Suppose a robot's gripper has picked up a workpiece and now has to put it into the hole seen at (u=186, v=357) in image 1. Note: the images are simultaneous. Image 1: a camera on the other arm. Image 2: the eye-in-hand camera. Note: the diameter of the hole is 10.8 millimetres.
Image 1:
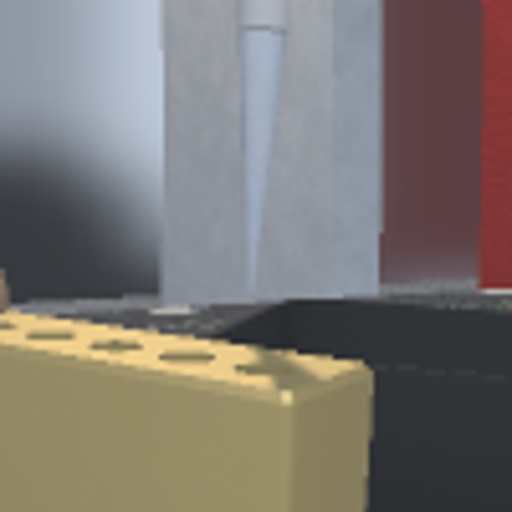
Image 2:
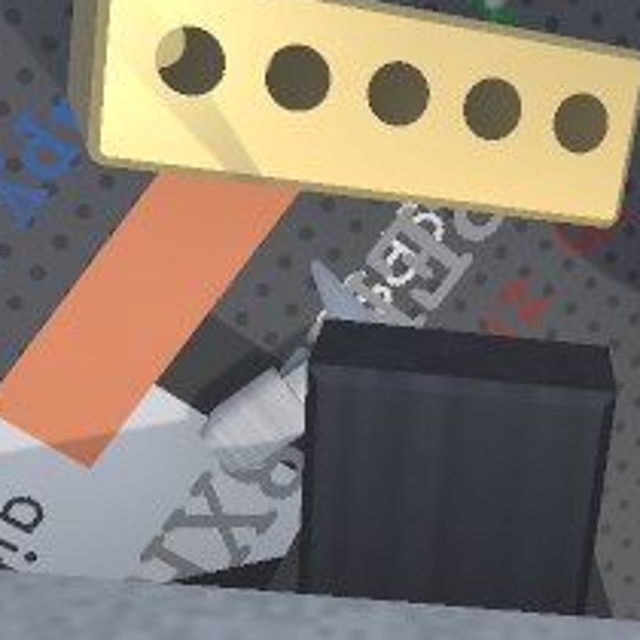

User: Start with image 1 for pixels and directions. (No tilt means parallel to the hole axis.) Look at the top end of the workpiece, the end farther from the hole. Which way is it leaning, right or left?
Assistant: Right
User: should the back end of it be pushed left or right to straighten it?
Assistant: left
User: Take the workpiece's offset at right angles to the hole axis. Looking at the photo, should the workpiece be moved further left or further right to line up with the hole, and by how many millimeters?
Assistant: Further left, 12.0 mm
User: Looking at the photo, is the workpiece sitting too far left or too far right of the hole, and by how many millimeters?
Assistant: Too far right, 12.0 mm
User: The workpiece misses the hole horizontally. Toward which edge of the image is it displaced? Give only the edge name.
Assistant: right
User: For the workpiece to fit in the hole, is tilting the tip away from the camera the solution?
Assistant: Yes
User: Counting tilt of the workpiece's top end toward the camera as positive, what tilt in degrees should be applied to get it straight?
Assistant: 6°
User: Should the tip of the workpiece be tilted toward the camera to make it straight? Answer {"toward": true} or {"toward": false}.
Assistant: {"toward": false}
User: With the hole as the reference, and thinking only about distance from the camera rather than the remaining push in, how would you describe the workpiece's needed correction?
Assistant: Closer to the camera
